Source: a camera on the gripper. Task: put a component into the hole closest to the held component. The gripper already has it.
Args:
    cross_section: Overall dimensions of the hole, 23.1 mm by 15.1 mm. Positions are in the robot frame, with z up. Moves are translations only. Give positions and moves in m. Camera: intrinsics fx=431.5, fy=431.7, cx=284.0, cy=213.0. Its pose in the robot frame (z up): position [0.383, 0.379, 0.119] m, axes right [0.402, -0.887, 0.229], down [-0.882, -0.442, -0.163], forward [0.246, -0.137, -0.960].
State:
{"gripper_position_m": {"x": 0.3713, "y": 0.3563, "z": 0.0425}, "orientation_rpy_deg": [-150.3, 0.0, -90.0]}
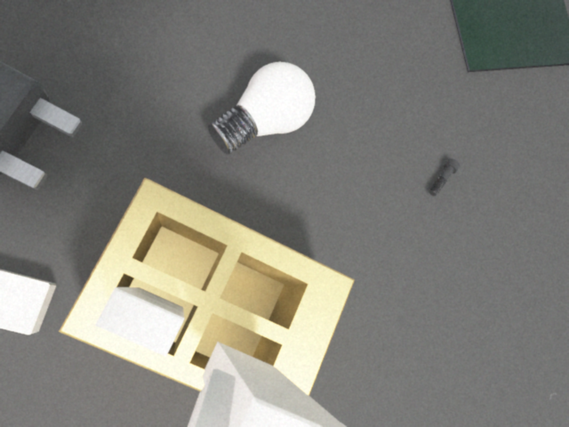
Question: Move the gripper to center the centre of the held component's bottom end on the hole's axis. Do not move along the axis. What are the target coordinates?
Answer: {"x": 0.3739, "y": 0.3564, "z": 0.0425}

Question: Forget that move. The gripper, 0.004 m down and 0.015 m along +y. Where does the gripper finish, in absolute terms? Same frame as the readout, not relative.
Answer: {"x": 0.3713, "y": 0.3713, "z": 0.0385}
